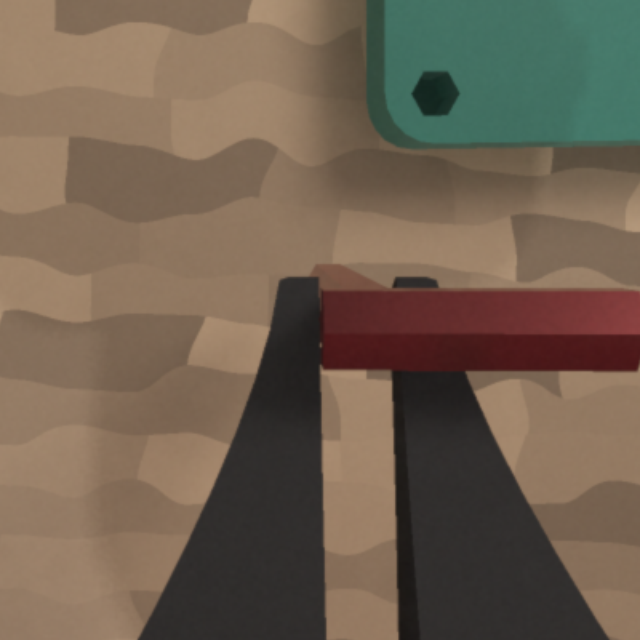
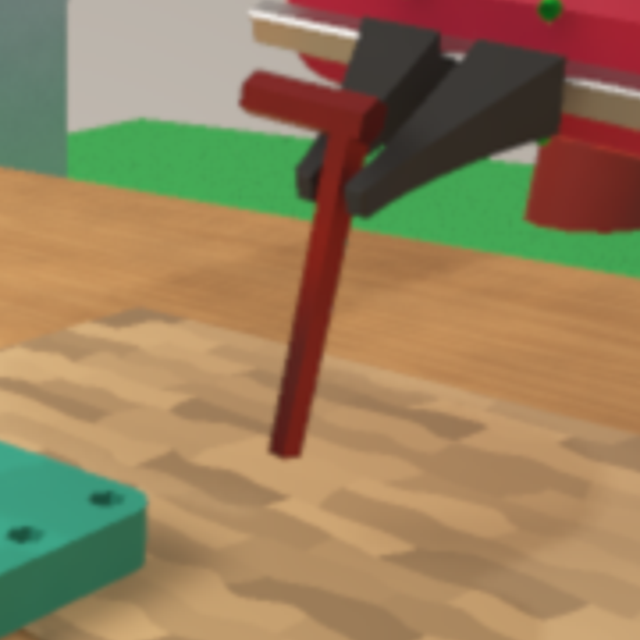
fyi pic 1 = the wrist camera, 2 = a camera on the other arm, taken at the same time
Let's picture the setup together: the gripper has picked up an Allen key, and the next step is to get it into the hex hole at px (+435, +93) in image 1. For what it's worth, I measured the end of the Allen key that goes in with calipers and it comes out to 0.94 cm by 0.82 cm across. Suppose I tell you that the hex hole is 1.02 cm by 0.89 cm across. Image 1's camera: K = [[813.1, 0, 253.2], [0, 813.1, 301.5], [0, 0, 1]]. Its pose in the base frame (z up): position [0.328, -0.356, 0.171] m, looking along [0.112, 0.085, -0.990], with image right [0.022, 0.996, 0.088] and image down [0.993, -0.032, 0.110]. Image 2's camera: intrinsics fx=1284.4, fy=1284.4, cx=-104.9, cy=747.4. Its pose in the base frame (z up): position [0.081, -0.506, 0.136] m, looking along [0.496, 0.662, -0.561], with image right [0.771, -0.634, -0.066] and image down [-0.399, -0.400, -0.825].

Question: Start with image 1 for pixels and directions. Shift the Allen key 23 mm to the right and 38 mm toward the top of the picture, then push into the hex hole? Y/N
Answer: No. Swing the Allen key's tail end 7 deg to the right, pivoting on its leading end. Then make that move, and slide it straight in.
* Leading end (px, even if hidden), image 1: [327, 284]
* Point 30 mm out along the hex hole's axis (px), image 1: [490, 67]
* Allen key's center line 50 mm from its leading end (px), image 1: [347, 306]
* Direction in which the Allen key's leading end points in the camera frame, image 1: [0.04, -0.08, 1.00]
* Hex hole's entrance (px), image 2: [106, 499]
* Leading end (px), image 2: [284, 452]
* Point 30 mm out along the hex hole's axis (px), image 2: [109, 380]
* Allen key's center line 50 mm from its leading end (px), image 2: [326, 248]
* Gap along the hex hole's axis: 7 mm
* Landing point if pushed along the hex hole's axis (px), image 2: [282, 479]
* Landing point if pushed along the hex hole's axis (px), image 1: [321, 281]
